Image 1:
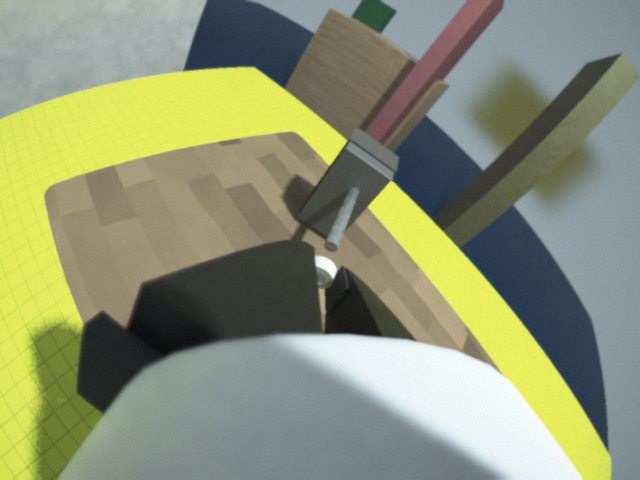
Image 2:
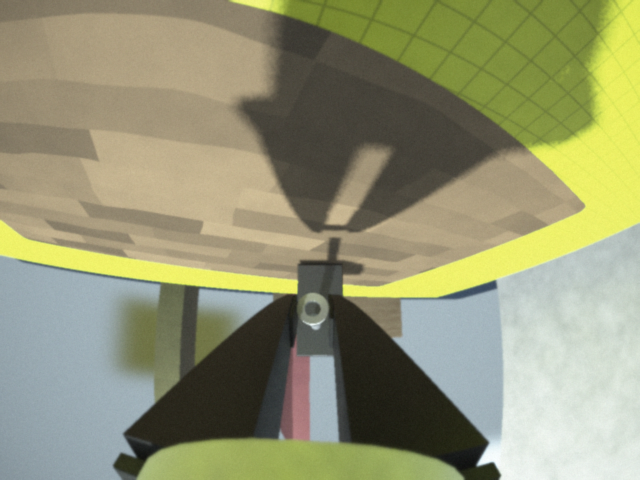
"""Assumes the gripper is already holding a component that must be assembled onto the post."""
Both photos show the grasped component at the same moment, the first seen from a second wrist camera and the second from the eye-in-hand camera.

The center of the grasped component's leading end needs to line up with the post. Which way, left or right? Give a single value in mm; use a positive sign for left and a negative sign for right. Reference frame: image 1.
-0.4
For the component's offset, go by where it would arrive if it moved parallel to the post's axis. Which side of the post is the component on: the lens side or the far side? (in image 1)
the far side
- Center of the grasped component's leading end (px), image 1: (321, 267)
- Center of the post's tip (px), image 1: (330, 246)
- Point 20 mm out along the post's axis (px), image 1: (320, 271)
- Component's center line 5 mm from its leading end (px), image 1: (318, 273)
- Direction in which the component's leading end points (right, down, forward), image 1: [0.29, -0.63, 0.72]
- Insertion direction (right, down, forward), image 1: [0.29, -0.63, 0.72]
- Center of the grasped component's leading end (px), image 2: (312, 310)
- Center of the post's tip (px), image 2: (314, 319)
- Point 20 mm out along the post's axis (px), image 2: (314, 316)
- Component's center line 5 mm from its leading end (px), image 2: (312, 309)
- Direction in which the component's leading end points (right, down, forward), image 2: [0.00, 0.34, 0.94]
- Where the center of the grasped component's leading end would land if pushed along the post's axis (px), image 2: (313, 312)
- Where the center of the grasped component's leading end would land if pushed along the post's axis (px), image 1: (327, 252)
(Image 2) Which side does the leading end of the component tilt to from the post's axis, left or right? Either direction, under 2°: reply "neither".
neither
